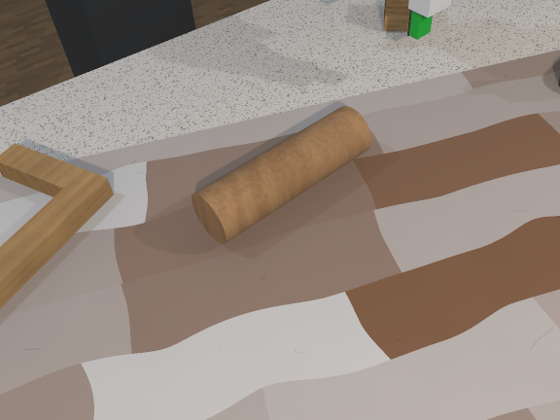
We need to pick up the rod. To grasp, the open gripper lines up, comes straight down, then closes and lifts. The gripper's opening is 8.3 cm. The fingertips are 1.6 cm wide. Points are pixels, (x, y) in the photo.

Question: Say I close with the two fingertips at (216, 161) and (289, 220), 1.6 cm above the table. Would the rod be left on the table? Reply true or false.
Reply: false
